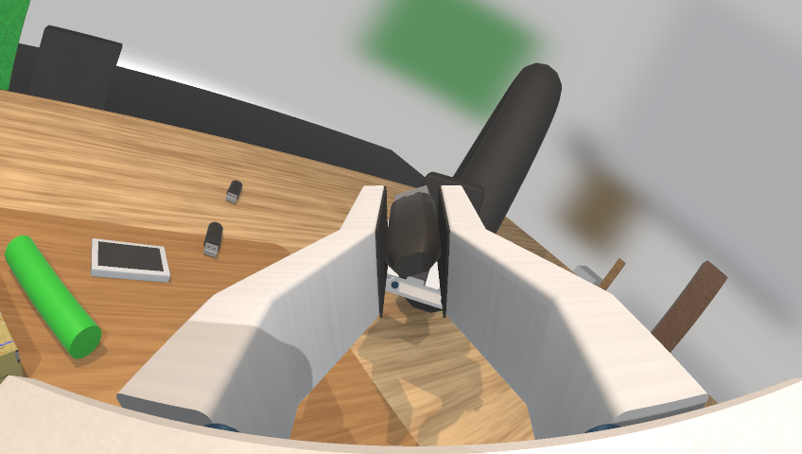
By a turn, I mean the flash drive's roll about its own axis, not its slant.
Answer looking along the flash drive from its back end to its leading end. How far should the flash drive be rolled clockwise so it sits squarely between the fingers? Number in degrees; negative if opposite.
18
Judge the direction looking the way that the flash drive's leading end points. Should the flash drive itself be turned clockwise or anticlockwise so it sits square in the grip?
clockwise
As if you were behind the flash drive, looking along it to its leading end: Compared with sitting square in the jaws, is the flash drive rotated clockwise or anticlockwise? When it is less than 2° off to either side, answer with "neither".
anticlockwise
